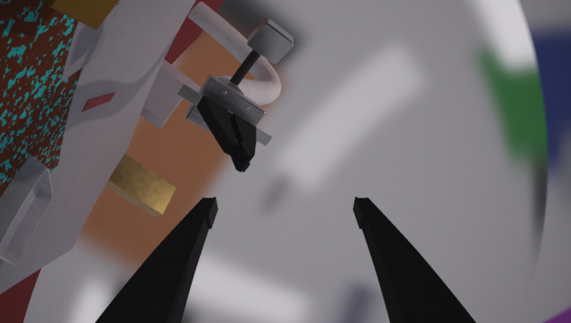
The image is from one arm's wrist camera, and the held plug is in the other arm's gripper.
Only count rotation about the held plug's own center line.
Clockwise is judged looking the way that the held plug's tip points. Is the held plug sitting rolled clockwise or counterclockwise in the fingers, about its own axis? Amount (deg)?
counterclockwise, 3°
